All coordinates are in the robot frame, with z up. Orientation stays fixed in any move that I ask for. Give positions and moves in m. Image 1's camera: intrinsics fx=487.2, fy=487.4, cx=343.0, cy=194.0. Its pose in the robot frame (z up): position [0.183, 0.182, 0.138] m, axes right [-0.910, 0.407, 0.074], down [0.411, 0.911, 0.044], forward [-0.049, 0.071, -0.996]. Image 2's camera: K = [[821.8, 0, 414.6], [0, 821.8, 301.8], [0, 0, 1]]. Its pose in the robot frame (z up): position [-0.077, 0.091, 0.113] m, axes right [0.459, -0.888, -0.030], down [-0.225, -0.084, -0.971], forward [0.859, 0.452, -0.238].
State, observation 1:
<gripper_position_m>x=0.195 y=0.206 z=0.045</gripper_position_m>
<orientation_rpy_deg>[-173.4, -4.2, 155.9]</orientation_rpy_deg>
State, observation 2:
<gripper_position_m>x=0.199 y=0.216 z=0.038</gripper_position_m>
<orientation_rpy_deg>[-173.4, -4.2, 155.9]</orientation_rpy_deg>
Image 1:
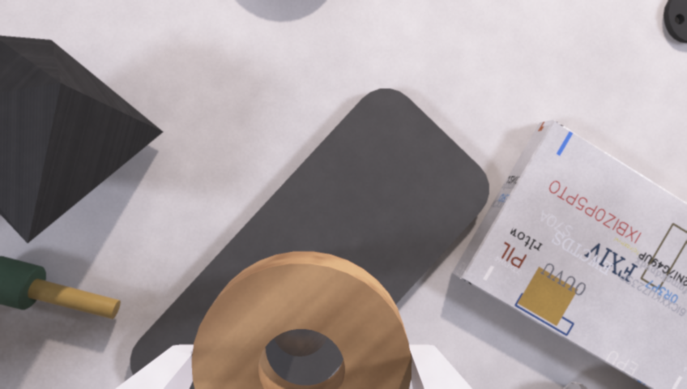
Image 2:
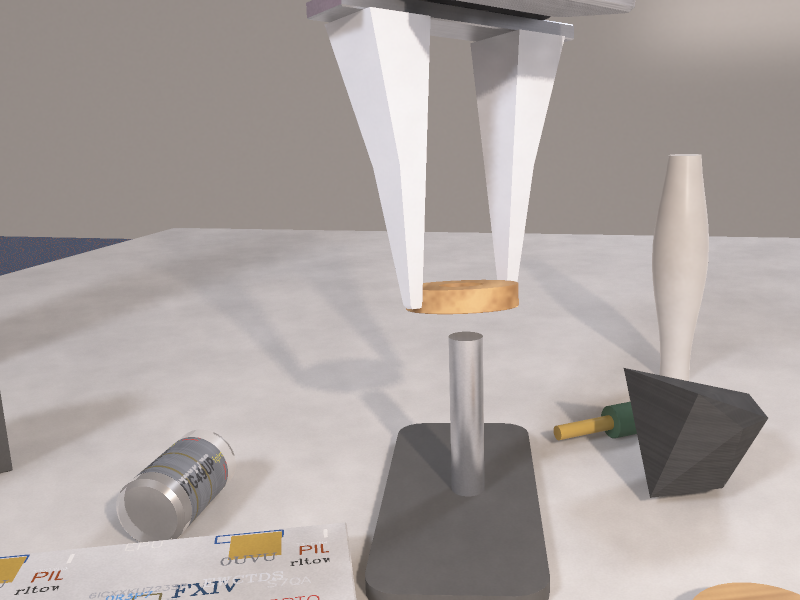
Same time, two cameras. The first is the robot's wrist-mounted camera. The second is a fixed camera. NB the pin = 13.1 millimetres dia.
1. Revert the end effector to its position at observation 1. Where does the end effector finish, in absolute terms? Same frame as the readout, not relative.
x=0.195 y=0.206 z=0.045
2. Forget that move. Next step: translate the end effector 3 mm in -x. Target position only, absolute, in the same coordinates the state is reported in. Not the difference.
x=0.196 y=0.216 z=0.038
